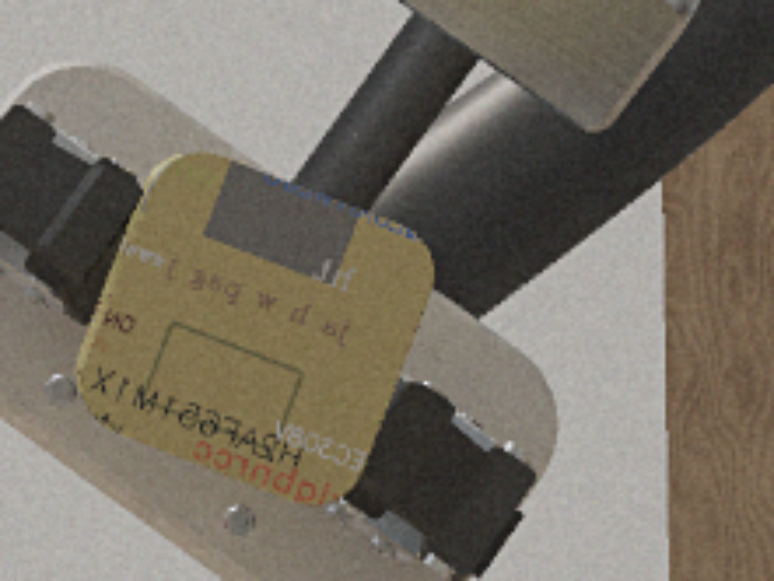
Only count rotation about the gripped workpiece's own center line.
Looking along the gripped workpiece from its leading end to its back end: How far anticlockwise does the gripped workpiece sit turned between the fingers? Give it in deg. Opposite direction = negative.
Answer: 14
